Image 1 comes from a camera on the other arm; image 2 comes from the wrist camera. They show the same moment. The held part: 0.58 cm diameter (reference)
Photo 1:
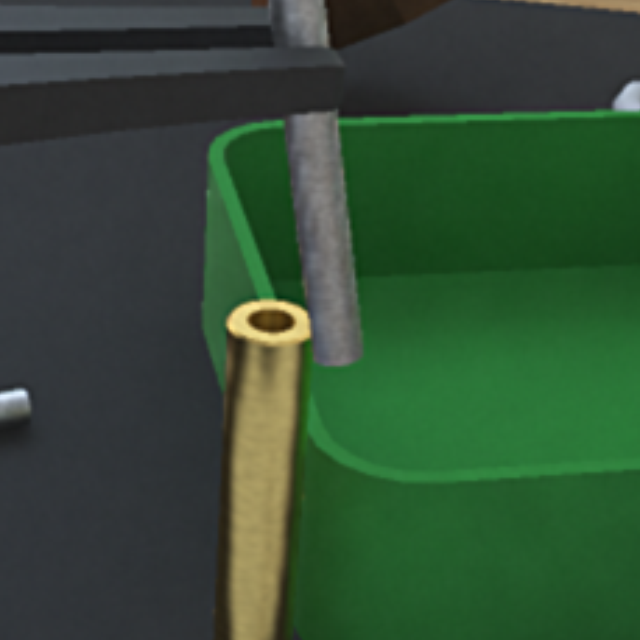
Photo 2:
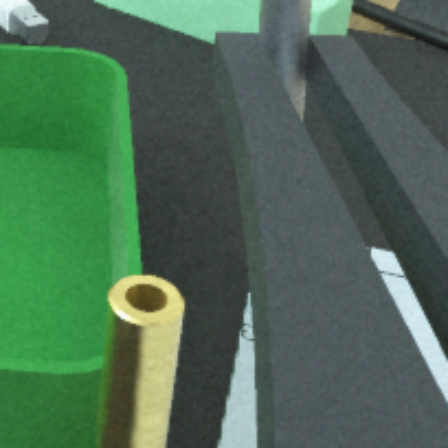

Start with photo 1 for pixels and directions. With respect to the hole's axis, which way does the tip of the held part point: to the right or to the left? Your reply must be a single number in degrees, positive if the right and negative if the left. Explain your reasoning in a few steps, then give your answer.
Tip at (338, 354)
30 mm back along its center line: (308, 105)
If it were straight, that would be at (357, 113)
The difference has a component of 49.3 px to the left
At about 9.37 px/mm, that's 49.3 / 9.37 = 5.3 mm
Its upper end leans asin(5.3 / 30) = 10° that way, so its tip points to the right
=> +10
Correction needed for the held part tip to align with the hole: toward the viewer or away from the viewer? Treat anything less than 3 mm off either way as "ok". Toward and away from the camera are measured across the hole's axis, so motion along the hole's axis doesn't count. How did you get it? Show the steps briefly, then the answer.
Photo 1: tip at (338, 354), hole at (271, 320)
Photo 2: tip at (271, 256), hole at (146, 297)
Let g be the gap along the axis, d the offset away from photo 1's camera, and s the offset to the right in photo 1
s ≈ 8.1 mm
In photo 1 it looks -3.4 mm out along the axis: 0.86 g + 0.5 d - 0.01 s = -3.4
In photo 2 it looks 16.7 mm across the axis (right is positive): -0.99 d + 0.11 s = 16.7
Solving: g = 5.4 mm, d = -16.0 mm
=> Away
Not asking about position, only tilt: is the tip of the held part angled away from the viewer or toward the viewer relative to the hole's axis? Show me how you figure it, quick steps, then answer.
If it were straight, the held part would be seen about 59° from end-on
It's seen about 64° from end-on
Its upper end leans 64 - 59 = 5° away from the viewer, so its tip points toward the viewer
=> Toward
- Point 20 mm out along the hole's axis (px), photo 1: (279, 173)
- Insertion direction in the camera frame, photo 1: [-0.06, 0.86, 0.51]
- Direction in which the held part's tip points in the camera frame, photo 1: [0.12, 0.89, 0.43]
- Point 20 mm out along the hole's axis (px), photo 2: (159, 181)
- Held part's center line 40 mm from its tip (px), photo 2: (284, 25)
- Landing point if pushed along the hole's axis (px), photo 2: (265, 286)
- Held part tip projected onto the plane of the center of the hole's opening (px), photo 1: (335, 395)
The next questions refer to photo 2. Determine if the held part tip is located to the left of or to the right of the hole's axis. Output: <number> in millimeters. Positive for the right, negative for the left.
+16.2
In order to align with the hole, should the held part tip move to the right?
No
